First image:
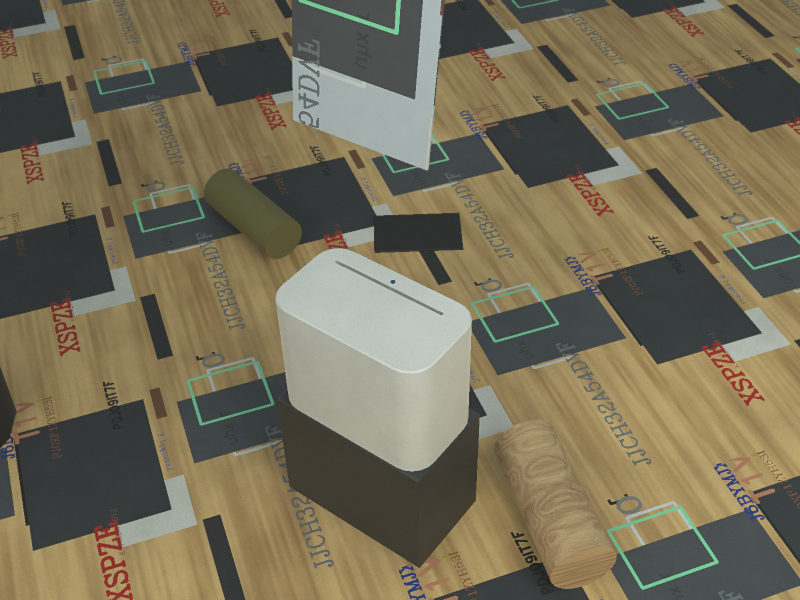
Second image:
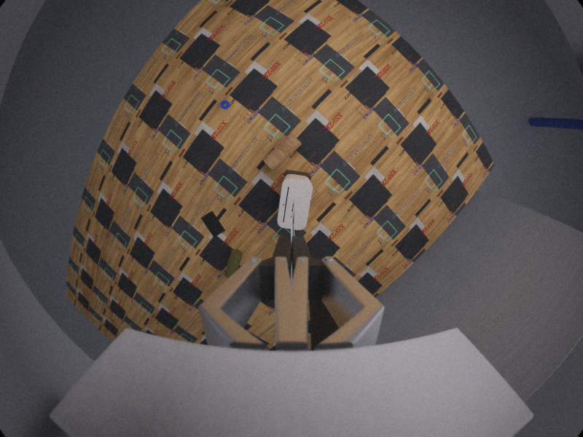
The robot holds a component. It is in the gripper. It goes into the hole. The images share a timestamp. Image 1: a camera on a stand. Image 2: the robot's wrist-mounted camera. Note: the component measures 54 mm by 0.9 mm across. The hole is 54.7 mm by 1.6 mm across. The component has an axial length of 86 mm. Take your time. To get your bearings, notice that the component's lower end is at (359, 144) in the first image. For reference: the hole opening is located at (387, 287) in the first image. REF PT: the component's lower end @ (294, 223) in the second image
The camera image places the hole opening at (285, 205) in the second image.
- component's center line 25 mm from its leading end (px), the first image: (361, 84)
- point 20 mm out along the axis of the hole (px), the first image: (386, 249)
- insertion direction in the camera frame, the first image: [0.02, 0.72, 0.69]
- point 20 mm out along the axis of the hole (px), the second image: (285, 208)
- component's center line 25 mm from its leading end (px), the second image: (293, 229)
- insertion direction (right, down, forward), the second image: [0.02, -0.30, 0.95]
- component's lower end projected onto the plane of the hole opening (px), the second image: (294, 206)
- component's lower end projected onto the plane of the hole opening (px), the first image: (368, 304)
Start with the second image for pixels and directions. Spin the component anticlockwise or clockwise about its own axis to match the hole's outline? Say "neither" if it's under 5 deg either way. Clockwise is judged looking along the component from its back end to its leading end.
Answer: clockwise
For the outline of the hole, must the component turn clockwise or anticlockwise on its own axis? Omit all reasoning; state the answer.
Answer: clockwise
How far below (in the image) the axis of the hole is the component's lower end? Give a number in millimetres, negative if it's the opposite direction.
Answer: 2.1
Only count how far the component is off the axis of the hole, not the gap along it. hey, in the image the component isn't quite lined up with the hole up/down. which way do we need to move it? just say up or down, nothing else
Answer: up
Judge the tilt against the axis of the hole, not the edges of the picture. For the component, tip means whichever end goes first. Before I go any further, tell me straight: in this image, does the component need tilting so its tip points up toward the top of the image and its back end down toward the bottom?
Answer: Yes
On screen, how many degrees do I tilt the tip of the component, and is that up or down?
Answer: 4°, up
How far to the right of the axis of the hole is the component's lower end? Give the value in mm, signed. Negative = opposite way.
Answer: 12.3
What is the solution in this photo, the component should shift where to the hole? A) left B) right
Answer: A
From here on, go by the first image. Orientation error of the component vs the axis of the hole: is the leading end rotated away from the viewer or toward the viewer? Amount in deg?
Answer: 1 deg away
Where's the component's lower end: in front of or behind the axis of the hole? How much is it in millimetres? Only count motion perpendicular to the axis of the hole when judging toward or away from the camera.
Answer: 9.5 mm in front
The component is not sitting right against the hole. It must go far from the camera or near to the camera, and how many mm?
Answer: Far from the camera, by 9.5 mm.
